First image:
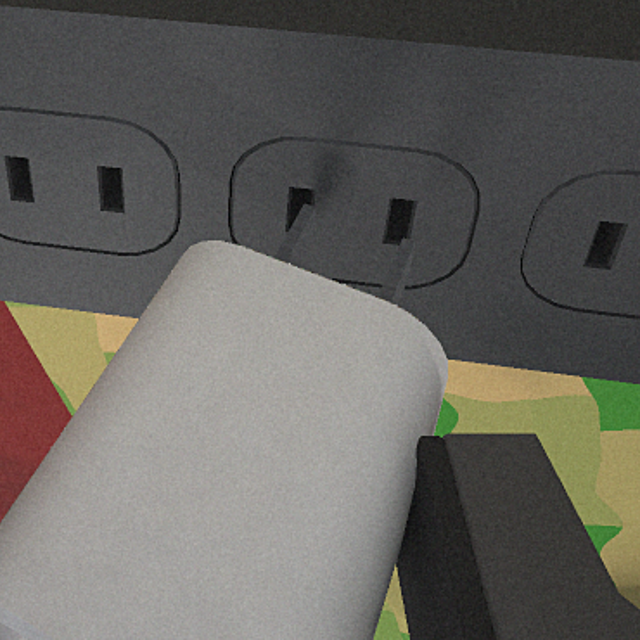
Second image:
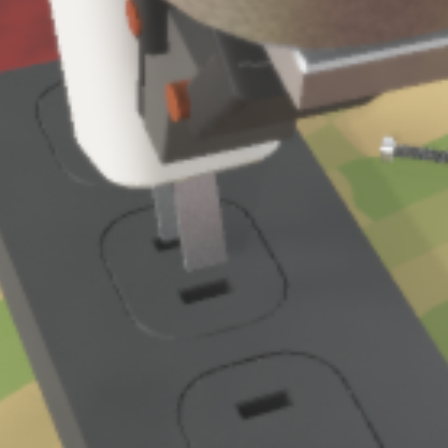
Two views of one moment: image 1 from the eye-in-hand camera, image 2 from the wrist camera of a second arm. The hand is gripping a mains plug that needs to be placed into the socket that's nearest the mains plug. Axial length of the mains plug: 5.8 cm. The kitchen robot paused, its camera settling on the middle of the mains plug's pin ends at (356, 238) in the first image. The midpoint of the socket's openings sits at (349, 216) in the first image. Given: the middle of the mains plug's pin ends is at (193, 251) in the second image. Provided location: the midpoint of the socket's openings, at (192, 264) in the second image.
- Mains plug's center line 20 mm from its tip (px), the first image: (298, 362)
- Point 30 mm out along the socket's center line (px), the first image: (347, 434)
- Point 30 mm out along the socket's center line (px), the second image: (184, 111)
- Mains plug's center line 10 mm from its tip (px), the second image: (184, 192)
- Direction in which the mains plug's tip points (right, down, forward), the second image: [0.09, 0.88, 0.47]
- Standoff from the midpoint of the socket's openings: 3.6 mm
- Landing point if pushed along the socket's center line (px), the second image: (194, 268)
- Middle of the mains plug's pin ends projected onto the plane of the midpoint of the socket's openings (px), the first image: (357, 217)

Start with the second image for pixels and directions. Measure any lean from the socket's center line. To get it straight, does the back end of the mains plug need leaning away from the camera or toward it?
Toward the camera

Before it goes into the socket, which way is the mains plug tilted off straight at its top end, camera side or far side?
Far side

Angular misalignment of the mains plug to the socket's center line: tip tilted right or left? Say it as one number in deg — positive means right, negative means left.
+5

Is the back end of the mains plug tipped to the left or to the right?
left

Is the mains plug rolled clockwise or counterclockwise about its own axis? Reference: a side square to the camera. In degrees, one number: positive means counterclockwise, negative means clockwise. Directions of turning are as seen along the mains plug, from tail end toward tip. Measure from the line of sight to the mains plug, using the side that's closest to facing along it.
+14

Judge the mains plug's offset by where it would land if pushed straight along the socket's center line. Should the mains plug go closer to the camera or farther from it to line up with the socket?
Farther
